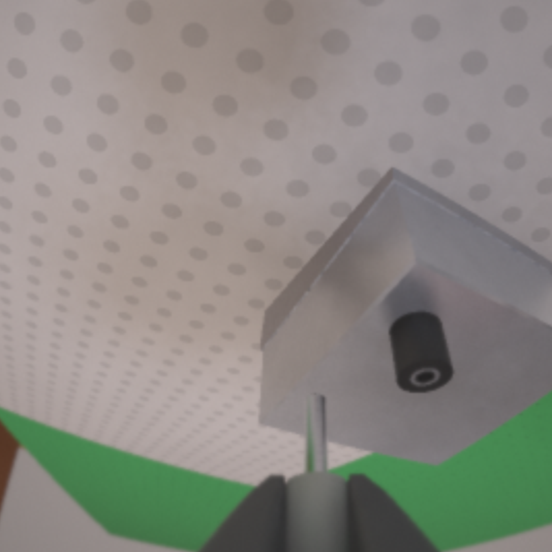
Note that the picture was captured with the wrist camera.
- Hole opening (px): (425, 377)
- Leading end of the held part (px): (315, 397)
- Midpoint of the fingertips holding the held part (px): (316, 499)
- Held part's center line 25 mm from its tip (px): (317, 521)
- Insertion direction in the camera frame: [0.01, -0.70, 0.72]
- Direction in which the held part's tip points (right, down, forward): [0.01, -0.70, 0.72]
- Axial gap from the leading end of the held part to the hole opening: 3 mm
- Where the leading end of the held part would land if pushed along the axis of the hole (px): (315, 382)

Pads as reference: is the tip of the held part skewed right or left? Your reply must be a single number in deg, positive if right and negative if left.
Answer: 0

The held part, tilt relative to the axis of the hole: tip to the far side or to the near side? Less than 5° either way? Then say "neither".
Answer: neither

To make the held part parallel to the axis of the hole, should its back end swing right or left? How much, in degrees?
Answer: 0°

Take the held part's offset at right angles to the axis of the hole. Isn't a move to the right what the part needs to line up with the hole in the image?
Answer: Yes

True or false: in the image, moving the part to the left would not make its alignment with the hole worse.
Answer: False
